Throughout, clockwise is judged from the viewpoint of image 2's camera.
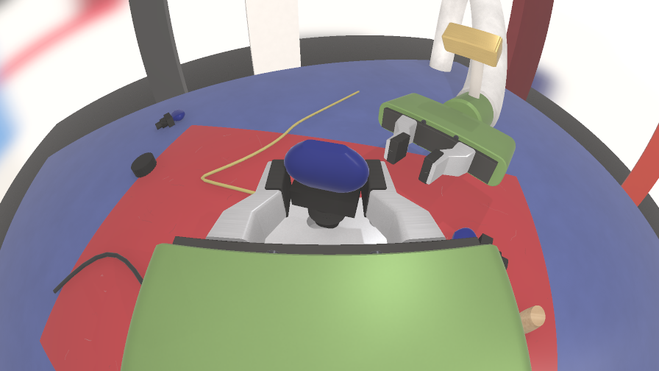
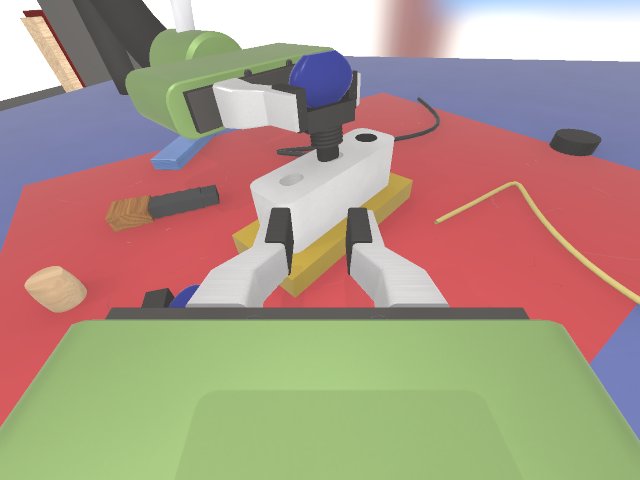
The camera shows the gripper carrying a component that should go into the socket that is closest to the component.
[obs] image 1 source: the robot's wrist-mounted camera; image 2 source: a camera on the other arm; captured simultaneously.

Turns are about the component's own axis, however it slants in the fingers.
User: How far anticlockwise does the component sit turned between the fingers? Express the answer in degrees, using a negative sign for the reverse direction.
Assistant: -15
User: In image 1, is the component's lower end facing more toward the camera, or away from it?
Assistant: Away
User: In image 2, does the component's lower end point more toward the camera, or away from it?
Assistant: Away
